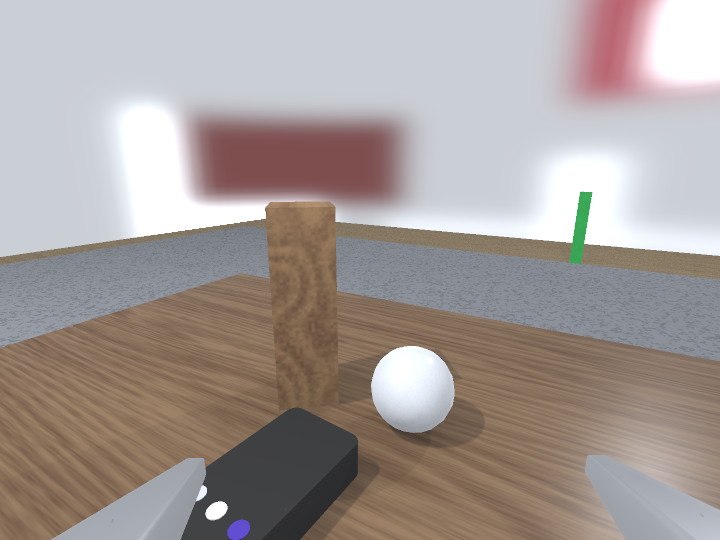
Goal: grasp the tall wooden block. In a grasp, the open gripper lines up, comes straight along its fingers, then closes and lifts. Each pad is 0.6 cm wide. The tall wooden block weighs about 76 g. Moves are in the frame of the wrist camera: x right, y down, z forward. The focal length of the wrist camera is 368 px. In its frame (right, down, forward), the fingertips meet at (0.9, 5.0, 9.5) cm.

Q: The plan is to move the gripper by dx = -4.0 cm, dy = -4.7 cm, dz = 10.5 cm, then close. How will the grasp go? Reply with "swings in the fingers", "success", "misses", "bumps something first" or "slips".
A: success

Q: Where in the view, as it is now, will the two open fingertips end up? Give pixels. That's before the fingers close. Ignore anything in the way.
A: (213, 276) and (394, 275)

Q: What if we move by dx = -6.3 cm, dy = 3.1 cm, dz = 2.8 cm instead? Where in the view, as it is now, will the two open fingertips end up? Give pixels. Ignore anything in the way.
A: (52, 513) and (346, 510)

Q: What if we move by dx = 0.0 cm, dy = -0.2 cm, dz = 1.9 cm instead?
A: (231, 426) and (547, 424)
